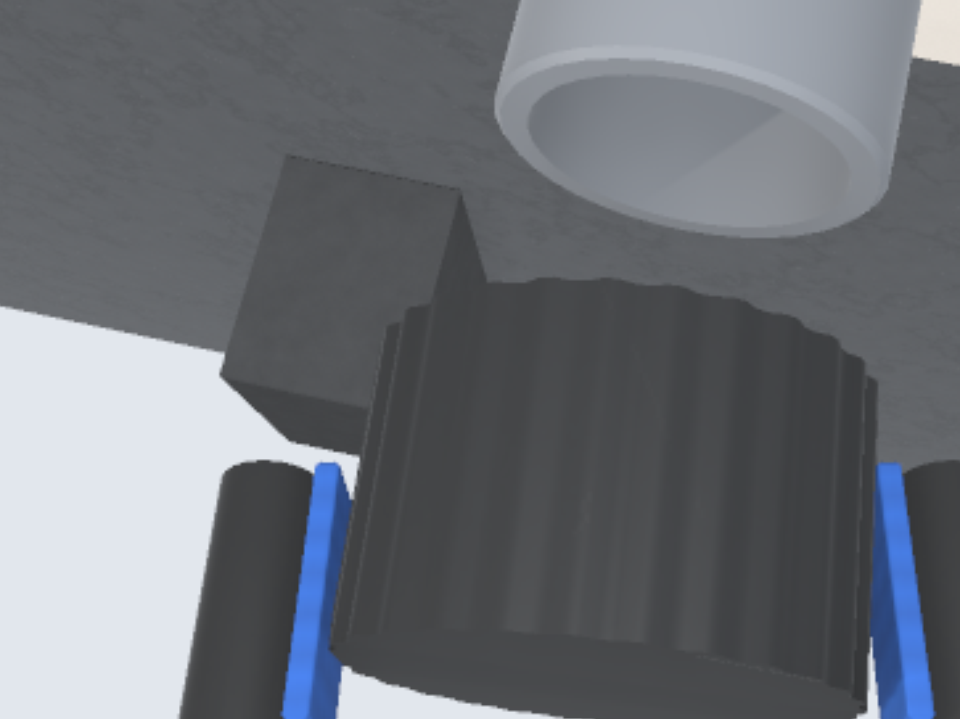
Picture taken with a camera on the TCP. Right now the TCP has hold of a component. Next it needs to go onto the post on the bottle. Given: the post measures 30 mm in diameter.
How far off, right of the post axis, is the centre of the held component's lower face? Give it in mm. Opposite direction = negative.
-0.7
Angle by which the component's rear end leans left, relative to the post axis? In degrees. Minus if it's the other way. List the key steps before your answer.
Leading end at (627, 385)
20 mm back along its center line: (599, 646)
If it were straight, that would be at (569, 644)
The difference has a component of 29.6 px right
At about 13.9 px/mm, that's 29.6 / 13.9 = 2.1 mm
Its rear end leans asin(2.1 / 20) = 6° that way, so its leading end points left
=> -6
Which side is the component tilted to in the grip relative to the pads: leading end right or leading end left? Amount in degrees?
right, 6°
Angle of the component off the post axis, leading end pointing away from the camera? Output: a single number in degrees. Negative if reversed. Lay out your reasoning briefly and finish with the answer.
If it were straight, the component would be seen about 75° from end-on
It's seen about 69° from end-on
Its rear end leans 75 - 69 = 6° toward the camera, so its leading end points away from the camera
=> 6
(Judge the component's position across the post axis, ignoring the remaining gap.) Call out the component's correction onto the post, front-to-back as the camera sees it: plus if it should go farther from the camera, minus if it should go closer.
-6.4 mm
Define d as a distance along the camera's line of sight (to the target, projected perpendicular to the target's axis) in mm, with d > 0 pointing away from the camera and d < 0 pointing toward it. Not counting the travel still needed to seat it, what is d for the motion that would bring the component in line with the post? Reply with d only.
-6.4
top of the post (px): (687, 158)
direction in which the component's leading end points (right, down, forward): [0.10, -0.93, 0.36]
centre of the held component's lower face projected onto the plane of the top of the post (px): (671, 189)
